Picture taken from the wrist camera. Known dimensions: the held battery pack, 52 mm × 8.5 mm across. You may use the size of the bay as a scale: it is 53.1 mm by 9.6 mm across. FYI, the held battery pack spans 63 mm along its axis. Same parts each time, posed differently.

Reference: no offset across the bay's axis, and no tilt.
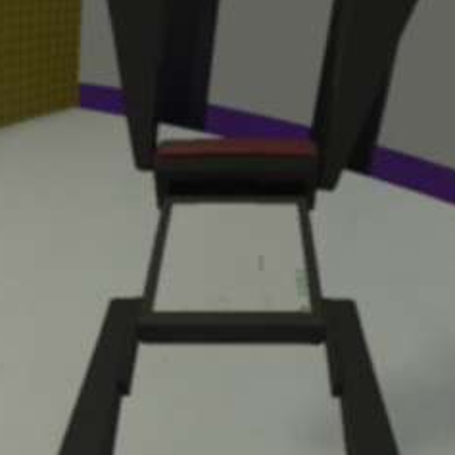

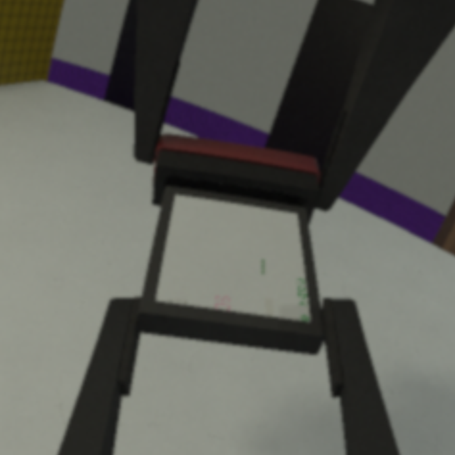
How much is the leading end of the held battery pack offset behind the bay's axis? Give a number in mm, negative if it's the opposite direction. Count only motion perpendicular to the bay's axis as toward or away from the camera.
-0.4
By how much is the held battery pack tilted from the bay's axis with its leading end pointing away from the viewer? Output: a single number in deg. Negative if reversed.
0.1
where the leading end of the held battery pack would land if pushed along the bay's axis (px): (235, 196)

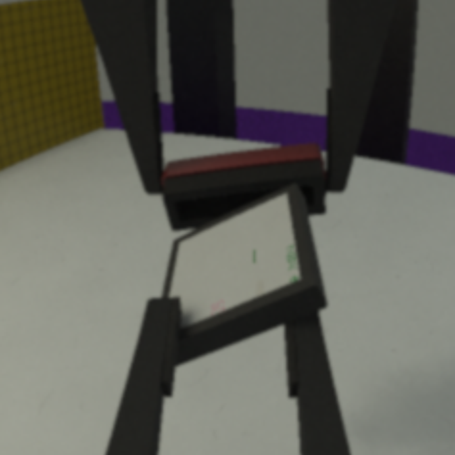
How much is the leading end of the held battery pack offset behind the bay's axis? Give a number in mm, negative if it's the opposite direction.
1.9
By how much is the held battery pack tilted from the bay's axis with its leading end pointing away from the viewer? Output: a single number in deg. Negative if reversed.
7.2
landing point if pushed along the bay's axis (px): (237, 207)

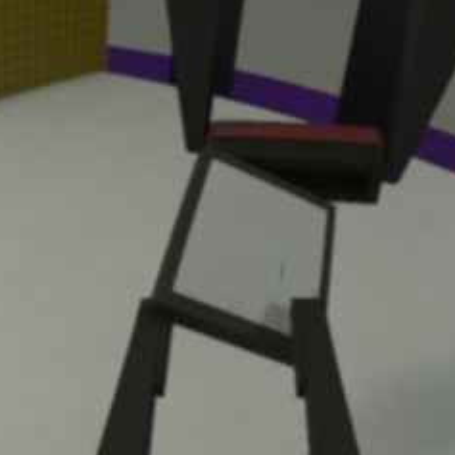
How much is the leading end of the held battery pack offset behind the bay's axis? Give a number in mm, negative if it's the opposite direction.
-0.6
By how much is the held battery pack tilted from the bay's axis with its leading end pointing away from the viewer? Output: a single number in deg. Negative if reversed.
-8.7
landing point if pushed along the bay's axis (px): (268, 178)
